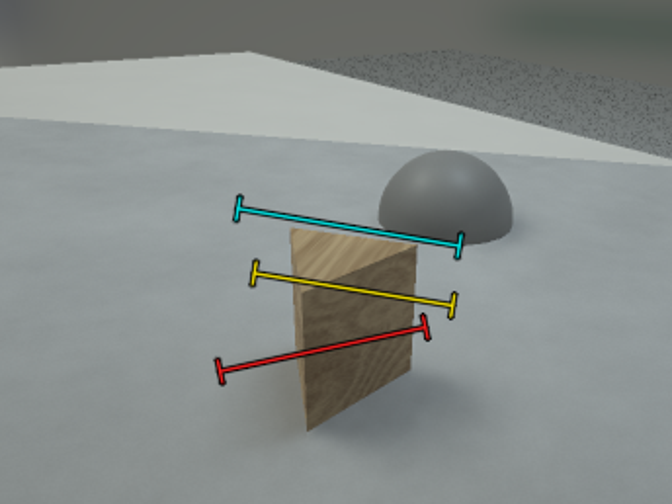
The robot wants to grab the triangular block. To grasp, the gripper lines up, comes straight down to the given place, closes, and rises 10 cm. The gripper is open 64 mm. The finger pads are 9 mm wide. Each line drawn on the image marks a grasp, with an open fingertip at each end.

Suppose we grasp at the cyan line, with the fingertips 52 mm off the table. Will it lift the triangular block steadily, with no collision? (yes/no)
no
